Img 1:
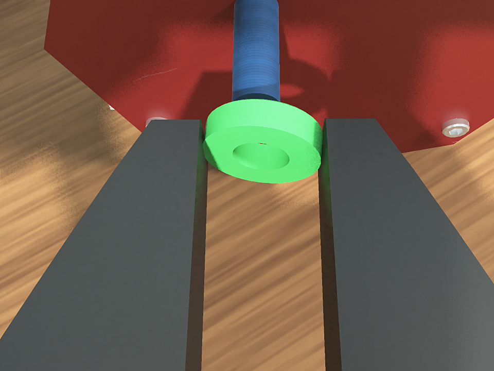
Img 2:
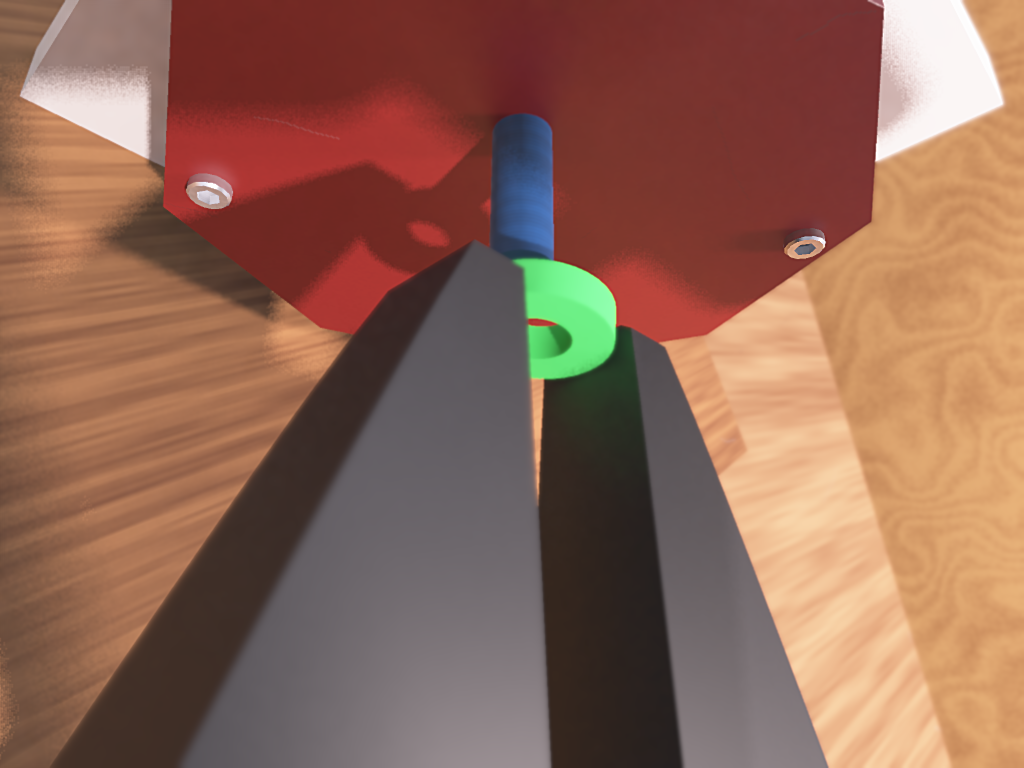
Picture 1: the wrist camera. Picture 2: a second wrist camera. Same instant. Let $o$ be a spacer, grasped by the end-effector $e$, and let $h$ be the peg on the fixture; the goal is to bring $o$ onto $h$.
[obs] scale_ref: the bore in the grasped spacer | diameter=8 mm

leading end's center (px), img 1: (264, 130)
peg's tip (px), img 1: (255, 106)
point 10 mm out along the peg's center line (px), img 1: (255, 167)
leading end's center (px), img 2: (537, 305)
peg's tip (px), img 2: (521, 267)
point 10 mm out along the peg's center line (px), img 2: (520, 349)
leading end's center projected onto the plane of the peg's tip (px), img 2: (537, 267)
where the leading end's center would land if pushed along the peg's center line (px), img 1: (264, 101)
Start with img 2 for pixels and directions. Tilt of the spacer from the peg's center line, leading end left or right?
right
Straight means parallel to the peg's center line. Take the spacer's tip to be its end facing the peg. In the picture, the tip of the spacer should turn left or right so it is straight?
left
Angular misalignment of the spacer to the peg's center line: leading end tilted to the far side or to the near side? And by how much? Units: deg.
far side, 5°
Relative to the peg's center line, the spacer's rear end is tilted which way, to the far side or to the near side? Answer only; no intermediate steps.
near side
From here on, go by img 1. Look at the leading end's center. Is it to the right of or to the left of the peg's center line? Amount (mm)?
right, 1 mm
